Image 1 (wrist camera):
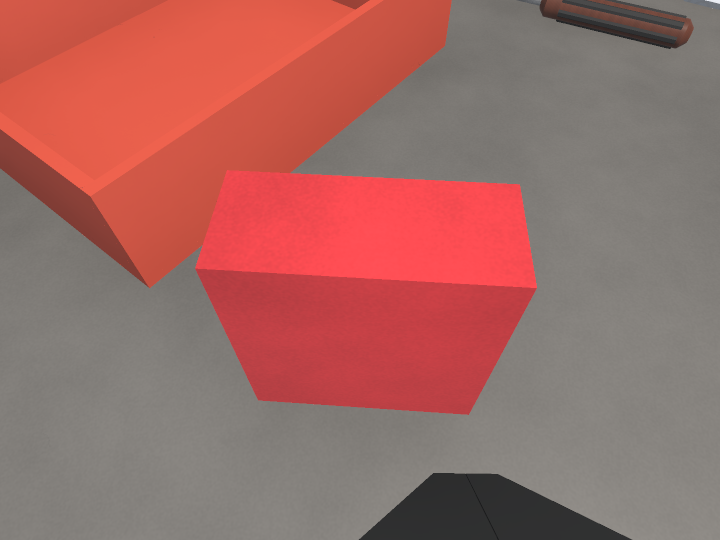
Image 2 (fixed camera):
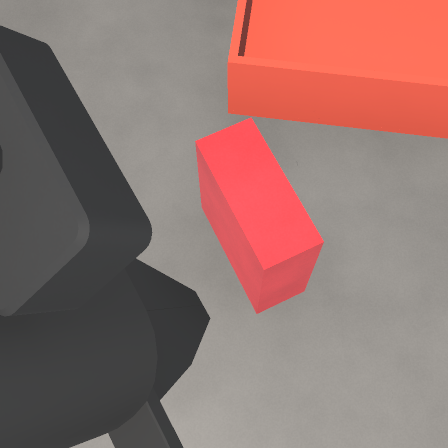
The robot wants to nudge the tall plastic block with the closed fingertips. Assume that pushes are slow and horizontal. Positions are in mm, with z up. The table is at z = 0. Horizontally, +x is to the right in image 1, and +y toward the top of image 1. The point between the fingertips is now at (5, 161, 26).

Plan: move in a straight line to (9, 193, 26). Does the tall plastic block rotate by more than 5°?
Yes
